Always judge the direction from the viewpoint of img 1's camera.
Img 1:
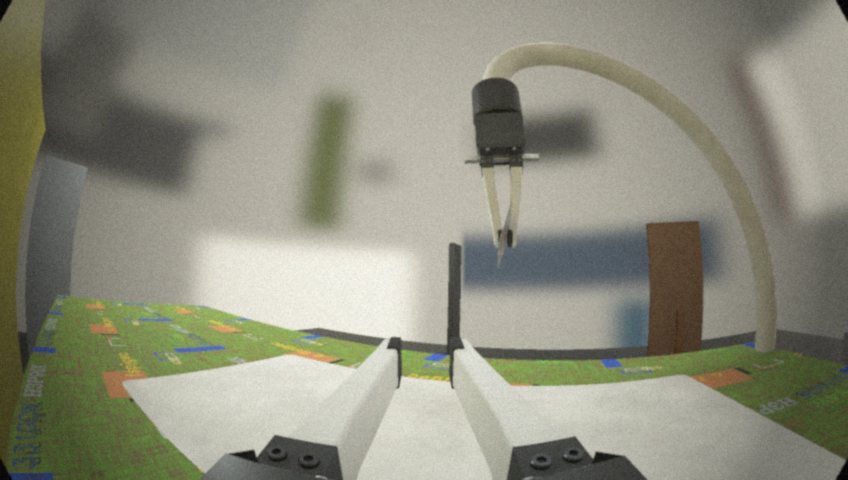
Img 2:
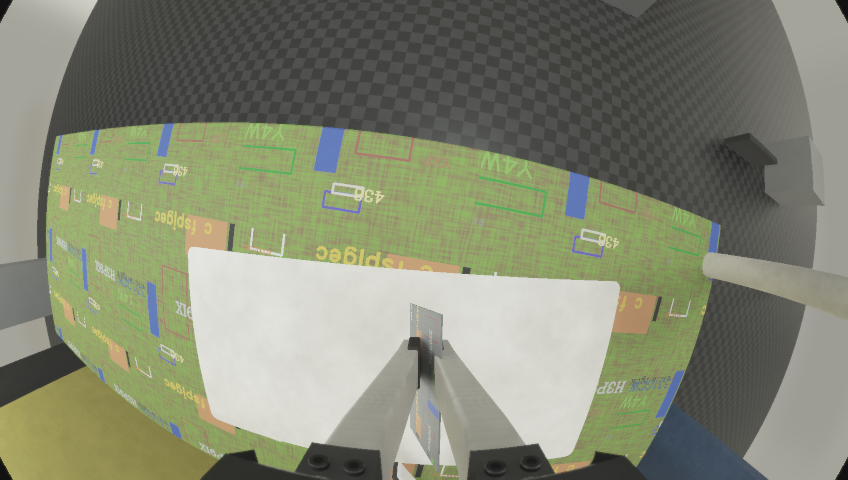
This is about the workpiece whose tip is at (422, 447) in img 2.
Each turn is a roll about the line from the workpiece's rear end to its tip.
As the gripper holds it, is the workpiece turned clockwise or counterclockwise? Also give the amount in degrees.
18° clockwise
